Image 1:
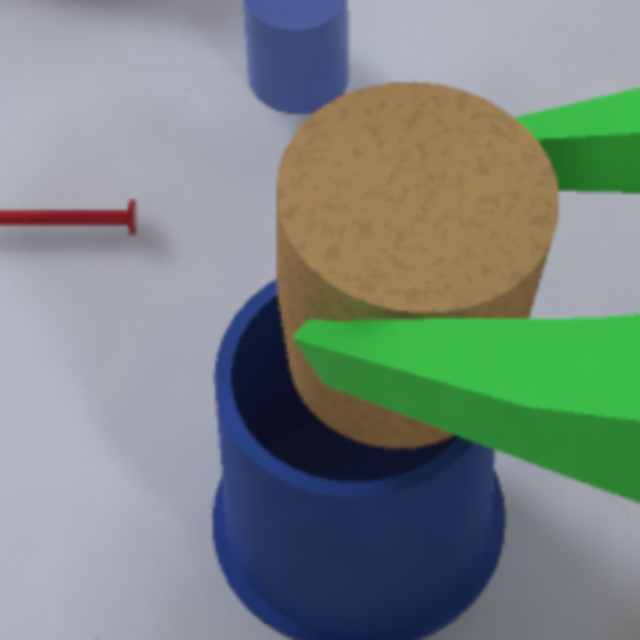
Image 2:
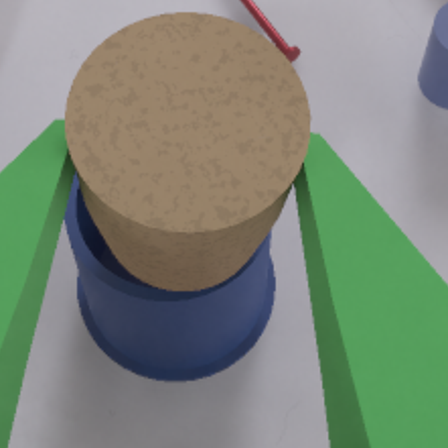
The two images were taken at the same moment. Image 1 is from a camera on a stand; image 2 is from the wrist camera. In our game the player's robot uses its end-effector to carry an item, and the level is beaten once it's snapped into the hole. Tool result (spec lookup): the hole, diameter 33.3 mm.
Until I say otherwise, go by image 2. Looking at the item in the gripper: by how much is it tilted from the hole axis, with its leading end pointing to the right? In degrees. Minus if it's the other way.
-2.6

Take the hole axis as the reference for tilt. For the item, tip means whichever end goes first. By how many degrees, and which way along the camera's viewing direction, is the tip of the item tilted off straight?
3.8° away from the camera

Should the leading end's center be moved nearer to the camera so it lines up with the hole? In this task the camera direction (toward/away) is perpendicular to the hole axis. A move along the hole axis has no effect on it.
no

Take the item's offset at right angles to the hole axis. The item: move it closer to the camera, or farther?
Farther
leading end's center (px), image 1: (394, 358)
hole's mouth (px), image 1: (356, 374)
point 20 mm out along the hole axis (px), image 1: (355, 290)
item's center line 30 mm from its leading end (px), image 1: (413, 227)
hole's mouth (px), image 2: (168, 201)
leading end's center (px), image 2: (182, 214)
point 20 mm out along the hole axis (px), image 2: (163, 146)
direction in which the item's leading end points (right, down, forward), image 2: [0.01, 0.45, 0.89]
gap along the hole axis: 4 mm
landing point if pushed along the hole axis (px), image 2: (182, 223)
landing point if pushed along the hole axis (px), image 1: (394, 373)
